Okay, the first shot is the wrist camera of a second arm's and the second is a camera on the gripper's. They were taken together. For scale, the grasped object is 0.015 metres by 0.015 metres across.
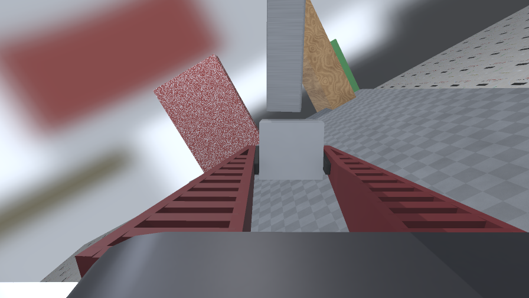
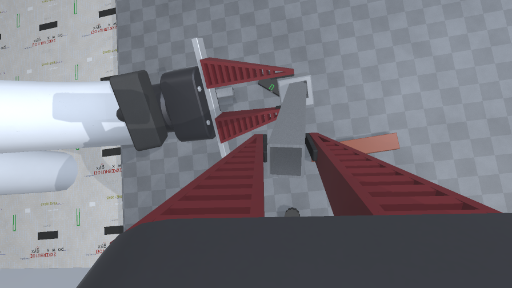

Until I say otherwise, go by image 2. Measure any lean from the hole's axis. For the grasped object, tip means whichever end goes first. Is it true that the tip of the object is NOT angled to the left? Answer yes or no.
yes

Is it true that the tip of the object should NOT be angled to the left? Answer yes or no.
no

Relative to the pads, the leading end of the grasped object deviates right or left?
right

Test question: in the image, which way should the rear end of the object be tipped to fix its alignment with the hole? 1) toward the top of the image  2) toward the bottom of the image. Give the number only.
1

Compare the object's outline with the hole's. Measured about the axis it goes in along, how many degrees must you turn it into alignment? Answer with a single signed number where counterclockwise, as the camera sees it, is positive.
+9 degrees

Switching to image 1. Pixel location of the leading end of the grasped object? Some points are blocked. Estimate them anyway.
(284,109)

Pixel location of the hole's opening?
(284,119)

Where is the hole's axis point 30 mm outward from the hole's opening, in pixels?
(285,52)

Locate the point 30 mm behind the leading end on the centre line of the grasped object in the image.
(286,38)

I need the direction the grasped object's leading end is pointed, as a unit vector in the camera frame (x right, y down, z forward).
[0.00, 0.96, 0.29]

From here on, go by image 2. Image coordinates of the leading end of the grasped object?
(297,91)

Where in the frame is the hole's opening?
(298,90)

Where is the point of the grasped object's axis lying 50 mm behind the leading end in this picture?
(295,106)

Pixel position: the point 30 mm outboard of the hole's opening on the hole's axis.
(303,97)

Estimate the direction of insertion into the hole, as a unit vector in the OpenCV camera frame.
[0.02, -0.37, 0.93]

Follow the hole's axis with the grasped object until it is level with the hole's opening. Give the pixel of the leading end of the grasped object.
(296,90)

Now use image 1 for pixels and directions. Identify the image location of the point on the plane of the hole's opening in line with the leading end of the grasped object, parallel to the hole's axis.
(284,119)
